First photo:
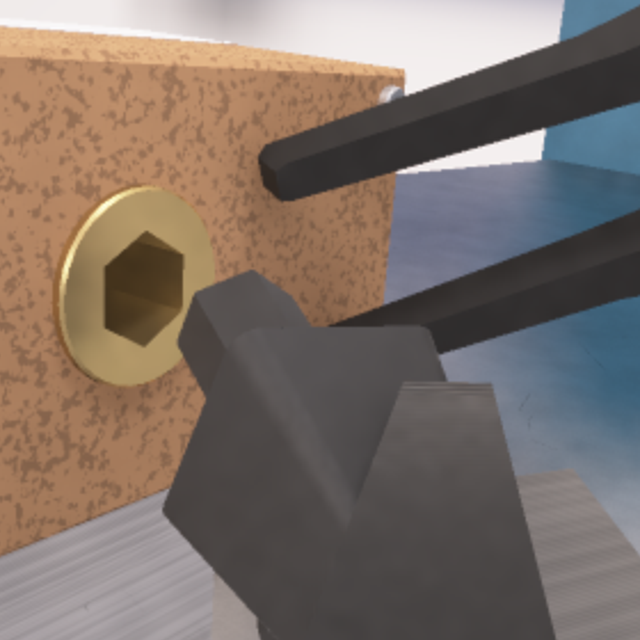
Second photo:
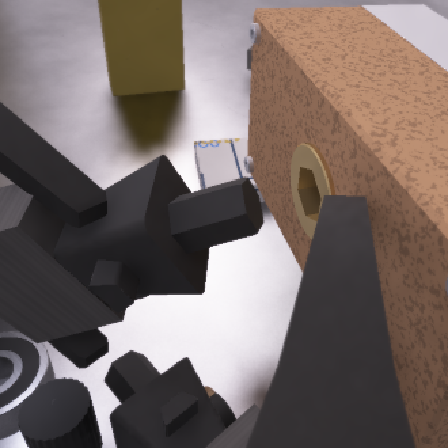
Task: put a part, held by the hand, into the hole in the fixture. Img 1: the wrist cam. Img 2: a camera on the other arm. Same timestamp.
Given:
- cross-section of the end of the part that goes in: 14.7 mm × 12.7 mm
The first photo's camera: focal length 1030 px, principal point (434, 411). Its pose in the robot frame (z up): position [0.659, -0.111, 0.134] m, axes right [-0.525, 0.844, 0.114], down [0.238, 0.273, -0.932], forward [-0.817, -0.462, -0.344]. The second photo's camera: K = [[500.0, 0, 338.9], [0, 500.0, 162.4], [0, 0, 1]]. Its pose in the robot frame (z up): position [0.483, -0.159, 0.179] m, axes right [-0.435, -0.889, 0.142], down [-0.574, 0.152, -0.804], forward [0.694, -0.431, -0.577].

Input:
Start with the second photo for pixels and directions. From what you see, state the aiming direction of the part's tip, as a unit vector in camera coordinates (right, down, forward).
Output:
[0.96, -0.27, -0.11]
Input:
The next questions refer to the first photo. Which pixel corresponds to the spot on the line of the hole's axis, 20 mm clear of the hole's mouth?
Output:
(268, 327)
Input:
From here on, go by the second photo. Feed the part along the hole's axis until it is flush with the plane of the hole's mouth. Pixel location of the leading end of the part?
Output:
(308, 193)
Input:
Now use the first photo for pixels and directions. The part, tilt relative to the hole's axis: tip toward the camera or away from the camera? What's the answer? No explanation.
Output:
away
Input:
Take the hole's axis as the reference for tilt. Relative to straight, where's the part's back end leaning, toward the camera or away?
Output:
It's leaning toward the camera.
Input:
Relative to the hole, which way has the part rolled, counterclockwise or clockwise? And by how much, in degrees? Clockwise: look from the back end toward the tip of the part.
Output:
0°
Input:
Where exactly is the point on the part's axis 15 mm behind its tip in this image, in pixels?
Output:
(285, 404)
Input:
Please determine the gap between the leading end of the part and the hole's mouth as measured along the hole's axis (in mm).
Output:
14
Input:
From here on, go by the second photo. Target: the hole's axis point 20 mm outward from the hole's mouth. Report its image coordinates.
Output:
(230, 209)
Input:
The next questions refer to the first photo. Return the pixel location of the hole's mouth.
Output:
(145, 290)
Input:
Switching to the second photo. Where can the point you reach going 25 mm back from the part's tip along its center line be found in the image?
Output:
(157, 231)
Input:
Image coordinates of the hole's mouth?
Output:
(308, 193)
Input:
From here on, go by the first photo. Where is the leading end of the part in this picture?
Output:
(232, 315)
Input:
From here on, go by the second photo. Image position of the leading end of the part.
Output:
(253, 204)
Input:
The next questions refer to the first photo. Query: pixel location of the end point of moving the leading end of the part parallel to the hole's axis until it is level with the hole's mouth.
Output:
(145, 288)
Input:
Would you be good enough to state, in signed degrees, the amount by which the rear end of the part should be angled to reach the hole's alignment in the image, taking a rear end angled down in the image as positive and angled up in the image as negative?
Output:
-31°
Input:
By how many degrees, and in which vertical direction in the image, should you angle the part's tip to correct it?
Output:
31° down
